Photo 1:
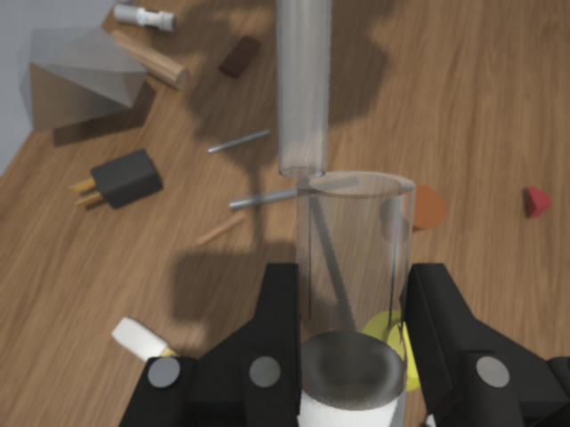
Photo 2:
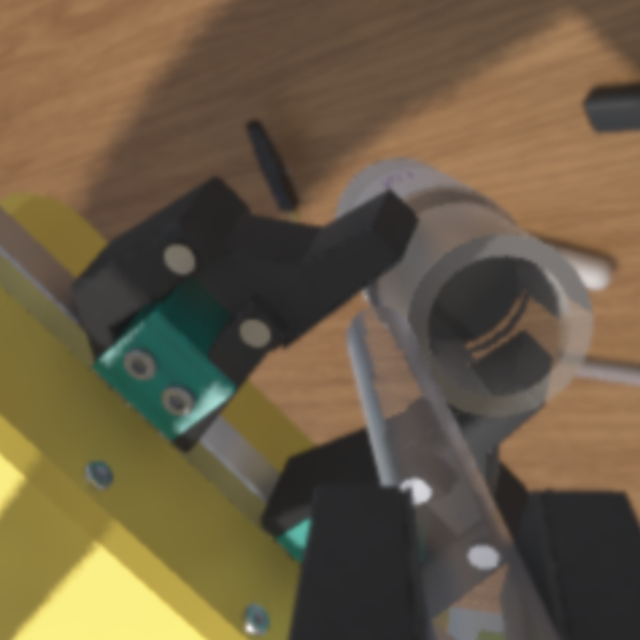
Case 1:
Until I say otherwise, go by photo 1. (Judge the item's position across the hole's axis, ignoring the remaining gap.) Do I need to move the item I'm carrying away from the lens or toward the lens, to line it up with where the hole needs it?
I need to move it away from the lens.

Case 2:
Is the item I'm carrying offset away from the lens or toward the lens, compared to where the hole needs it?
It's offset toward the lens.

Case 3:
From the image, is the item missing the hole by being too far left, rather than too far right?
Yes

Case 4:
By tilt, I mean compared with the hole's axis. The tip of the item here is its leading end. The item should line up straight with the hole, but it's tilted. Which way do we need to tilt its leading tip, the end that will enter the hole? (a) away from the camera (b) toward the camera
b

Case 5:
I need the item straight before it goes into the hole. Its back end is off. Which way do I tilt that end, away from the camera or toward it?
Away from the camera.

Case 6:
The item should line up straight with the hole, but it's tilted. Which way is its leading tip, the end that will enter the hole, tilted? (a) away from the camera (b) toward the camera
a
